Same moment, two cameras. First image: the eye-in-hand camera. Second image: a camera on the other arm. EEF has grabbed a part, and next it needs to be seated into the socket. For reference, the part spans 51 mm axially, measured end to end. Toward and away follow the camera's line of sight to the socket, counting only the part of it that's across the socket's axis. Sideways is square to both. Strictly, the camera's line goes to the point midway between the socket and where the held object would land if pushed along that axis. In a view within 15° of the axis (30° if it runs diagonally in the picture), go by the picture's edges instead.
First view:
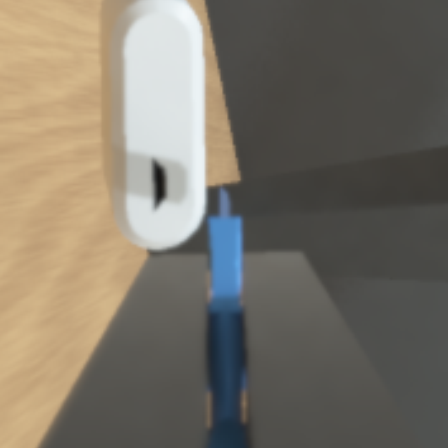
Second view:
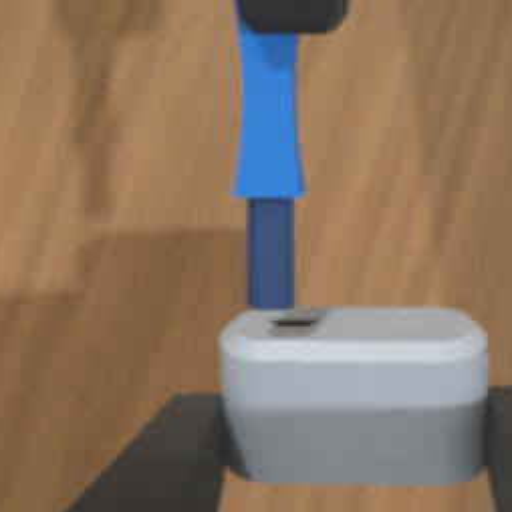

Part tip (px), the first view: (224, 207)
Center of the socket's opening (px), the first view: (159, 184)
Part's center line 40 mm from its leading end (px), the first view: (226, 389)
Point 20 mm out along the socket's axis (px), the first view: (184, 255)
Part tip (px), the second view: (270, 308)
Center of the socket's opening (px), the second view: (293, 322)
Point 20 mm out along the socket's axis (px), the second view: (287, 152)
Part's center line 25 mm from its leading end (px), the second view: (269, 73)
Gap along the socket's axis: 5.1 mm
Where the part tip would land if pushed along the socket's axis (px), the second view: (271, 353)
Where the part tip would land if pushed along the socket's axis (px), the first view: (216, 191)
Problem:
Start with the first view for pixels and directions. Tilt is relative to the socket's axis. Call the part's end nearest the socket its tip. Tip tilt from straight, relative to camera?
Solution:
4° away from the camera.
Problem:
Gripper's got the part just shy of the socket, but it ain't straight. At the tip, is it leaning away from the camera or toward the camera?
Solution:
Away
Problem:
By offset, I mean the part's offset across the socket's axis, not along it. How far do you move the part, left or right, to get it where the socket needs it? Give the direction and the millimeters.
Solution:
5.9 mm left
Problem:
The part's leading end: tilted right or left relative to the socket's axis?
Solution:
Right
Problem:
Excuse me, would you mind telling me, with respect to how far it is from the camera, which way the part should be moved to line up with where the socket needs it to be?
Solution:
Nearer the camera
